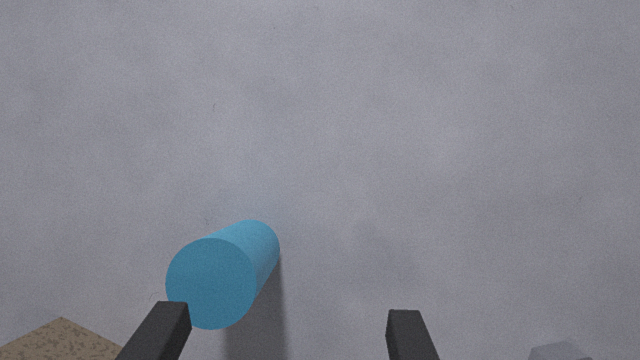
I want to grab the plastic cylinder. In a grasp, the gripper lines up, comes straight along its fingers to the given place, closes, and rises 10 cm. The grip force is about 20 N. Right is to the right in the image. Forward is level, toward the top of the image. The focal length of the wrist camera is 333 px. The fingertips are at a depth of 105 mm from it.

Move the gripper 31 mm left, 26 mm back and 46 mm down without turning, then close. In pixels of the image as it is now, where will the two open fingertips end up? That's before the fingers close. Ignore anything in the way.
(161, 333) and (297, 338)

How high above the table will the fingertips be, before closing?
31 mm

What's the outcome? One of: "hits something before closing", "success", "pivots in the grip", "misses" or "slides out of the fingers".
misses
